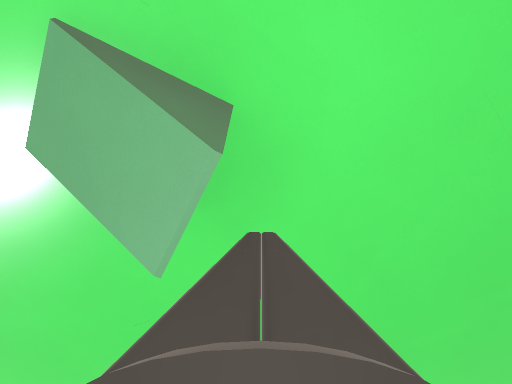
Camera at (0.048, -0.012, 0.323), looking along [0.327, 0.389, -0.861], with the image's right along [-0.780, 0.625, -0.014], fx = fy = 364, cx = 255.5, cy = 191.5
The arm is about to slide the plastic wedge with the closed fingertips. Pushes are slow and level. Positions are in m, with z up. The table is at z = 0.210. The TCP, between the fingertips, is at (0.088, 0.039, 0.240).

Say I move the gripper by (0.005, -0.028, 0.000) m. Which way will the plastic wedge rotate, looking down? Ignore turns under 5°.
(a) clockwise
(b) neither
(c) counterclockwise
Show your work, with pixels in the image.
The push goes from (261, 236) to (179, 179).
In the image, it goes mostly left.
The center of mass is at (140, 151). Projected to the push's height, it's at (122, 178).
The push's line passes above the center of mass.
Pushing left, above the center of mass, turns it counterclockwise.
Answer: c
